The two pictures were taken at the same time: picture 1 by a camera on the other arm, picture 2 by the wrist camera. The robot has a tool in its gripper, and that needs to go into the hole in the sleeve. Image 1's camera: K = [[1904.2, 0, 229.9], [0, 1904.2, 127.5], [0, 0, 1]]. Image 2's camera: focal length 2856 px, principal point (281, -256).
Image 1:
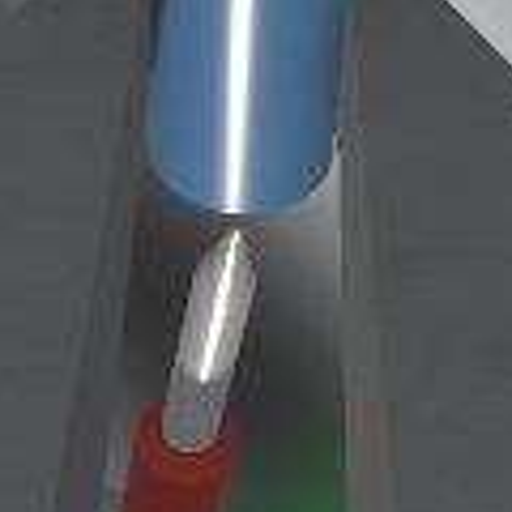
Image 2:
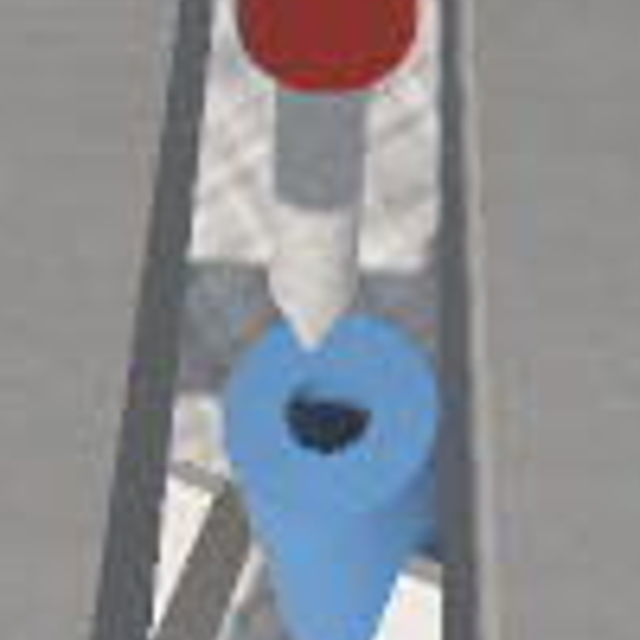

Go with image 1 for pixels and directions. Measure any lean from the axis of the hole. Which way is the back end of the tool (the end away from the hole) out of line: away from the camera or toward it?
Away from the camera
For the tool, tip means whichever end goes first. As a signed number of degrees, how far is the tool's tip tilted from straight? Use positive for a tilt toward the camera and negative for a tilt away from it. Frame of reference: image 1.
+6°
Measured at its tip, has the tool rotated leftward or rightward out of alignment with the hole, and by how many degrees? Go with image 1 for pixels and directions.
Rightward, 6°
